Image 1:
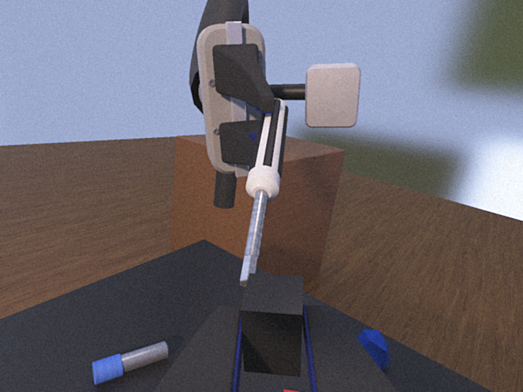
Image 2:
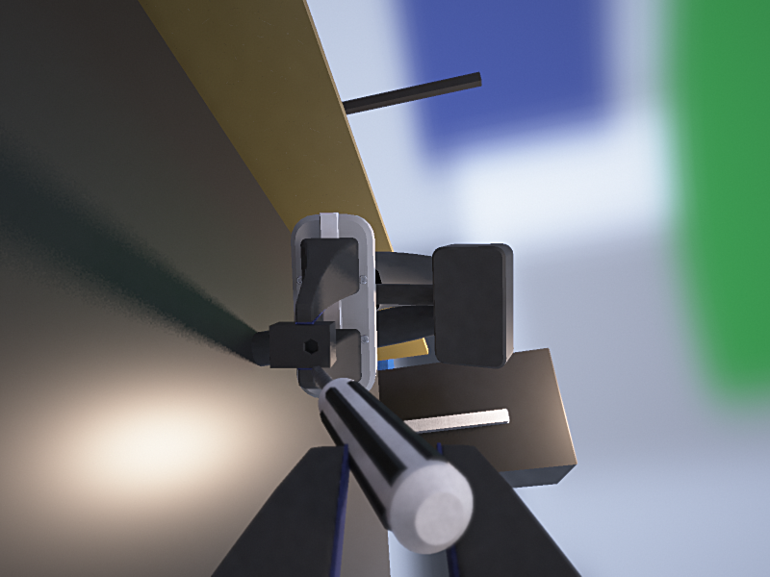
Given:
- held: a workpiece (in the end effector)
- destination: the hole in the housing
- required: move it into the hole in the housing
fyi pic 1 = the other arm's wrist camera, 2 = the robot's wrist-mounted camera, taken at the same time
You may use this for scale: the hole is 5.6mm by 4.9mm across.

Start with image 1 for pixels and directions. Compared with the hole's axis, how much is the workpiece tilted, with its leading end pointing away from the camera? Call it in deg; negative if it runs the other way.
19
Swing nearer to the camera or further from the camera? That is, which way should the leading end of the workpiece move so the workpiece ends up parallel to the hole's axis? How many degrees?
19 degrees nearer
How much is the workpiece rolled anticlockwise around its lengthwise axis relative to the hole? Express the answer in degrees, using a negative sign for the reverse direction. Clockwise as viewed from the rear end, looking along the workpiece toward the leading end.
-23
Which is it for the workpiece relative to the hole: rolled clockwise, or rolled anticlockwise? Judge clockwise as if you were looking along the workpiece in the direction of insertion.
Clockwise
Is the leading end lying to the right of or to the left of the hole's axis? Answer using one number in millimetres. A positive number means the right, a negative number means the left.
-10
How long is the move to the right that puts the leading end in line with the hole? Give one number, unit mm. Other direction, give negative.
10
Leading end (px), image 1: [246, 284]
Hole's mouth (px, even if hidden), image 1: [276, 293]
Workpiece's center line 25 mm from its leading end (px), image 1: [256, 226]
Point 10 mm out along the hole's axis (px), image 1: [278, 274]
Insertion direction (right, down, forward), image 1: [-0.13, 0.41, -0.90]
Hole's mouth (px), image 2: [310, 346]
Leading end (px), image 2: [316, 371]
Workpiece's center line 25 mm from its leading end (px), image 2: [328, 386]
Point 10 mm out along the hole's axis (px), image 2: [305, 351]
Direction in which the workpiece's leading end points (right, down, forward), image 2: [-0.30, -0.02, 0.95]
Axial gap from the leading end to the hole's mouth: 1 mm
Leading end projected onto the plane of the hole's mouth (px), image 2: [317, 371]
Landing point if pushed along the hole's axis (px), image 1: [246, 286]
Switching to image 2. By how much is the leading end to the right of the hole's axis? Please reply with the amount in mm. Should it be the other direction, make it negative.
2
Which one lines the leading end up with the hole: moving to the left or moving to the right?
Left
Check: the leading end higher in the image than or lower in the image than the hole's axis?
Lower
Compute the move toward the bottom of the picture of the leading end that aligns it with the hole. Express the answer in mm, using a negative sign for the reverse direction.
-10
